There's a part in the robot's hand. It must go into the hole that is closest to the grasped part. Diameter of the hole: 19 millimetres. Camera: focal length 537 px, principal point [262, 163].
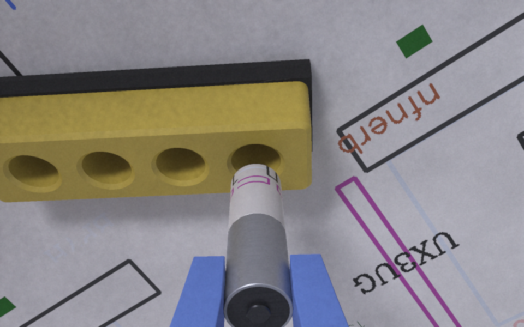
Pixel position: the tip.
[255, 185]
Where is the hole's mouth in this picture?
[255, 164]
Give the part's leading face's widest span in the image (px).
50
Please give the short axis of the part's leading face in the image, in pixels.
43
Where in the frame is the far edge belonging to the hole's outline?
[255, 180]
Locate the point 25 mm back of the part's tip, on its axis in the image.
[256, 224]
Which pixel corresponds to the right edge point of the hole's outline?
[280, 164]
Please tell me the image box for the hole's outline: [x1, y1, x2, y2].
[231, 146, 280, 180]
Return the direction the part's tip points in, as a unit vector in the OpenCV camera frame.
[-0.02, -0.47, 0.88]
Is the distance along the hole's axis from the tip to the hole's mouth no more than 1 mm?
No
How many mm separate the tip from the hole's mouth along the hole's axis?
10.6 mm
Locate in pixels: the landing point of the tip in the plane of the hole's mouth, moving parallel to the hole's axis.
[256, 164]
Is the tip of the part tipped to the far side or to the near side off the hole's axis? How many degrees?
19 deg to the far side
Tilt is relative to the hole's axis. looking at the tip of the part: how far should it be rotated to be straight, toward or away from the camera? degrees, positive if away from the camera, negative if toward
-19°
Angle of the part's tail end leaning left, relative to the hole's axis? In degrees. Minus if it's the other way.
-1
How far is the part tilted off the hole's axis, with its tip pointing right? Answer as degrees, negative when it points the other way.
-1
